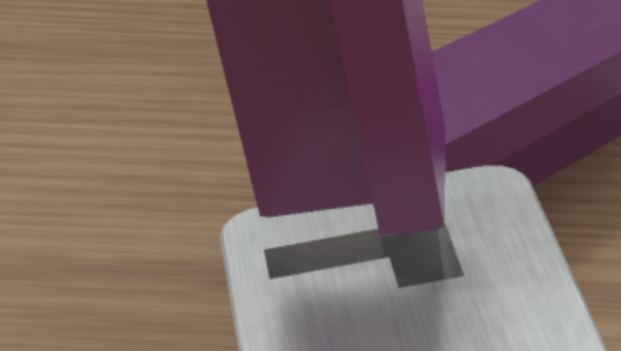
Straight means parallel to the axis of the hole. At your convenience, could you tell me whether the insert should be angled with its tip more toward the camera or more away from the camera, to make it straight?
Toward
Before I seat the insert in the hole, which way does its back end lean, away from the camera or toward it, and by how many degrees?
Toward the camera, by 2 degrees.
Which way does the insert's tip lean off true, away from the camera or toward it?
Away
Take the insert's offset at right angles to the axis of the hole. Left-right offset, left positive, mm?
-0.9 mm
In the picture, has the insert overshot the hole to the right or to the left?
It has overshot to the right.
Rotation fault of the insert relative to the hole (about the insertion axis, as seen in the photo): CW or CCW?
CW
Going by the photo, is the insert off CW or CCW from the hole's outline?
It's off 11° CW.
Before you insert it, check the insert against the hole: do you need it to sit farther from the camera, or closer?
Farther
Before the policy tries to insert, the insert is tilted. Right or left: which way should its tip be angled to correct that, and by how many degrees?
Left, 3 degrees
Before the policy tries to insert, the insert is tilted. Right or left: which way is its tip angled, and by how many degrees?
Right, 3 degrees
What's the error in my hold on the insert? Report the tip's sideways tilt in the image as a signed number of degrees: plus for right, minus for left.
3°
